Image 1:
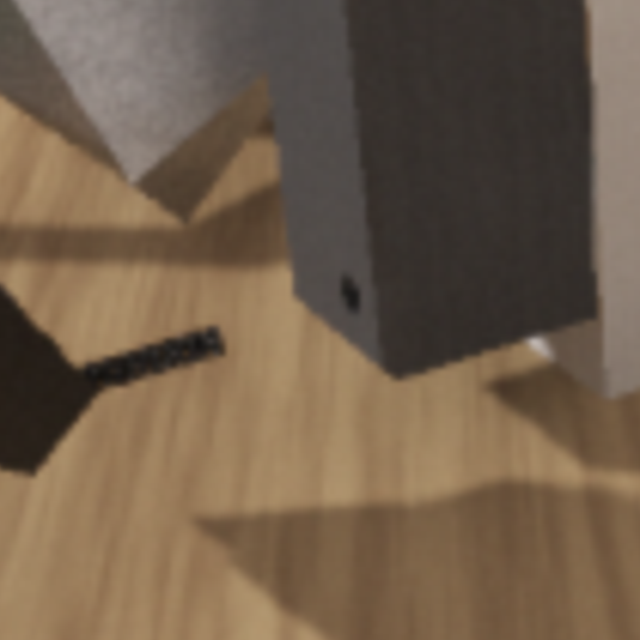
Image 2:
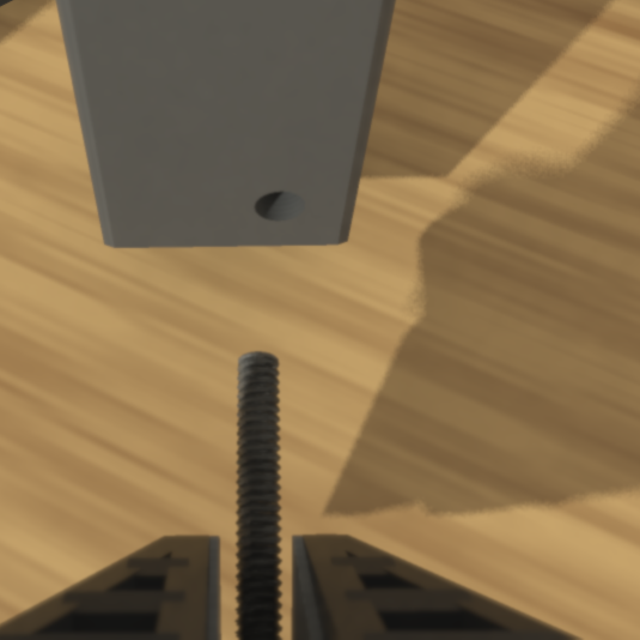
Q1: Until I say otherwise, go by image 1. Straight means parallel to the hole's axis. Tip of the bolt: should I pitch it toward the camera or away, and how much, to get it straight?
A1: Away, 2°
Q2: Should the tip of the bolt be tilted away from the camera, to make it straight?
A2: Yes
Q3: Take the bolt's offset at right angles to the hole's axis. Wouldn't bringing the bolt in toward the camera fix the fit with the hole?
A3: Yes
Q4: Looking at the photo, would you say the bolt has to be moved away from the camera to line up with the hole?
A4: No
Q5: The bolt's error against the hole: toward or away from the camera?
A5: Away
